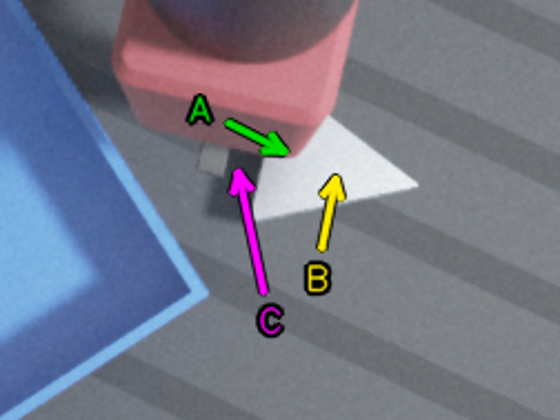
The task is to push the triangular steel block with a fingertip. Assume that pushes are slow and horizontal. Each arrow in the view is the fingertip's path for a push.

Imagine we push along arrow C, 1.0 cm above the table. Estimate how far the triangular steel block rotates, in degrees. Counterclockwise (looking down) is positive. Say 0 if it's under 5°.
-39
